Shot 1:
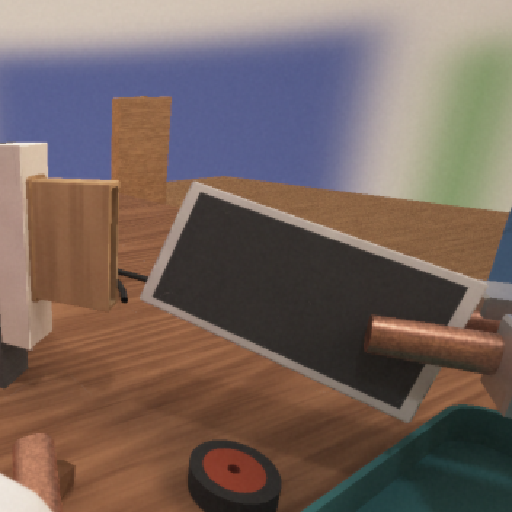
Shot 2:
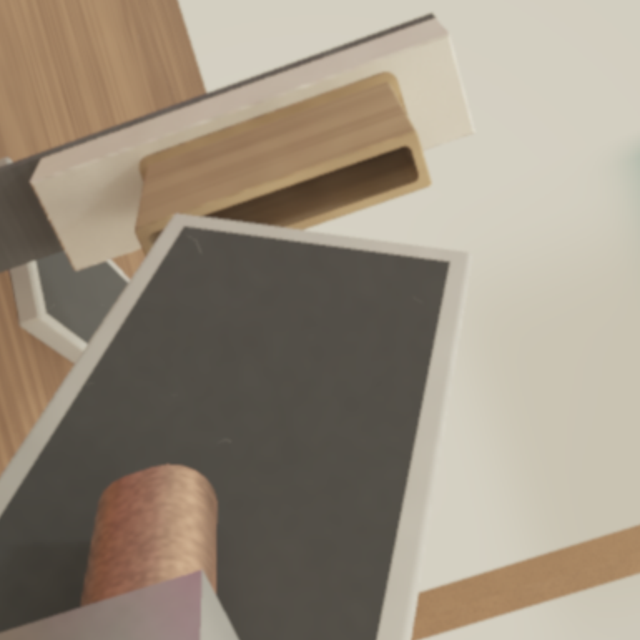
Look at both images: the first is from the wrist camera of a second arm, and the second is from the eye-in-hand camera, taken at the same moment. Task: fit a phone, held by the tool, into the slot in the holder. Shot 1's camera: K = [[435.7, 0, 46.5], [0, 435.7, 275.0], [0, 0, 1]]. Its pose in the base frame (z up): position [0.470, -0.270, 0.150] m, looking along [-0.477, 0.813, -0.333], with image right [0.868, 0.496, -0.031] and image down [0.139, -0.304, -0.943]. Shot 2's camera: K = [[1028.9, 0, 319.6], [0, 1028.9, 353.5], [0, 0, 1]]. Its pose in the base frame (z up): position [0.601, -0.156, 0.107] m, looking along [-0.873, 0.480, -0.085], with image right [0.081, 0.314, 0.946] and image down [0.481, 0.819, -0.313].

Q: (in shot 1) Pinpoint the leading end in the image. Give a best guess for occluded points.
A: (165,241)

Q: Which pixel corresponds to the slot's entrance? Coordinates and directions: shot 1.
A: (113,248)

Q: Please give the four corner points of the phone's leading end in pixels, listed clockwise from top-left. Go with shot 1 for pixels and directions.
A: (192,182), (192,185), (141,297), (139,297)

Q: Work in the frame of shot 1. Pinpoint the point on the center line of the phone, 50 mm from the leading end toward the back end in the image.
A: (279,287)

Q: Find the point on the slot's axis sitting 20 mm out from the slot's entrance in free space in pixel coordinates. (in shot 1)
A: (154,253)

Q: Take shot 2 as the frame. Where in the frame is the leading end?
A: (319,247)

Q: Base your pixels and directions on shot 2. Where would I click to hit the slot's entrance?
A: (283,207)

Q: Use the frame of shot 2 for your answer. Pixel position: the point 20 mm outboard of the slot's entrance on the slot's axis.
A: (288,244)

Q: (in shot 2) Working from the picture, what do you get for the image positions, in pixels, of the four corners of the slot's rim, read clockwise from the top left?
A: (146,234), (410,143), (421,180), (161,269)

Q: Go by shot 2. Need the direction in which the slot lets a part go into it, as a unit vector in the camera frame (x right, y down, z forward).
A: [-0.08, -0.48, 0.87]

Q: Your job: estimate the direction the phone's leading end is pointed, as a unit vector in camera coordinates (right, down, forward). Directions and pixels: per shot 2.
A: [0.20, -0.58, 0.79]

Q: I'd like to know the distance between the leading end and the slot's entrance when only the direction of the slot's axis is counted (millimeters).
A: 25 mm

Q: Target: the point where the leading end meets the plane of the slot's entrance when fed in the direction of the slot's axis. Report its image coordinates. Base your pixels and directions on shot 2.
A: (310,201)

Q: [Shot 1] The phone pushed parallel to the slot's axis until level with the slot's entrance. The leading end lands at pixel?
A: (114,236)

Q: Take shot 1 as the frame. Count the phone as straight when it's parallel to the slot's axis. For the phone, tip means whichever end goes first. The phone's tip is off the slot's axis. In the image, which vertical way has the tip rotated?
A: Up

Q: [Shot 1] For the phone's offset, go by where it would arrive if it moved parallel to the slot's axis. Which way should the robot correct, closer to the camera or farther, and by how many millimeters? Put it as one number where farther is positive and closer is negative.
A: +1 mm

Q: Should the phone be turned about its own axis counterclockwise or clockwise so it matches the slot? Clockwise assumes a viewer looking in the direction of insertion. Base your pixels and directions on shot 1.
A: Counterclockwise

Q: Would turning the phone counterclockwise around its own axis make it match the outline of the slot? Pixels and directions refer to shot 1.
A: Yes

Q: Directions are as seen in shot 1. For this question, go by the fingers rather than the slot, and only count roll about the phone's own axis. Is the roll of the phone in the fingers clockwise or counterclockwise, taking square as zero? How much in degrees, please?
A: Clockwise, 21 degrees

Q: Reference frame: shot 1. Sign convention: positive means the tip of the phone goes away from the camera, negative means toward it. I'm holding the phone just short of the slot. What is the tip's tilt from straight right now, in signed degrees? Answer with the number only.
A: -7

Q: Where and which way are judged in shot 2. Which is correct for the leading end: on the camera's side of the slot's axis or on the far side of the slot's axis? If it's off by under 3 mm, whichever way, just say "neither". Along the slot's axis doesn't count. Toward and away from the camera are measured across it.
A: neither
